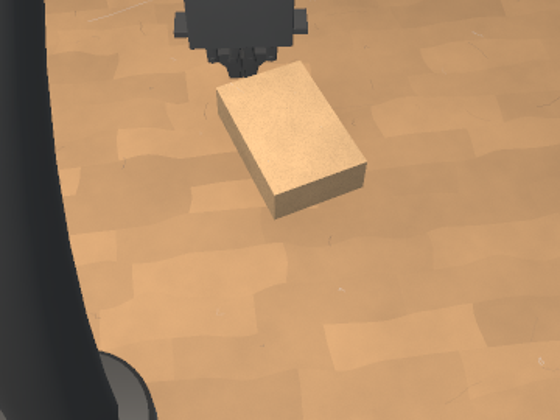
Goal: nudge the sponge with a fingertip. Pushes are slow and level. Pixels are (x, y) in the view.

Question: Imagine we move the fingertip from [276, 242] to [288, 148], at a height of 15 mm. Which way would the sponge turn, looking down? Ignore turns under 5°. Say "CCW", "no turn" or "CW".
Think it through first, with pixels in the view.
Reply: In the view, it goes mostly up.
The center of mass is at [287, 136].
The push's line passes through the center of mass.
Pushing up, through the center of mass, slides it with almost no turn.
Answer: no turn
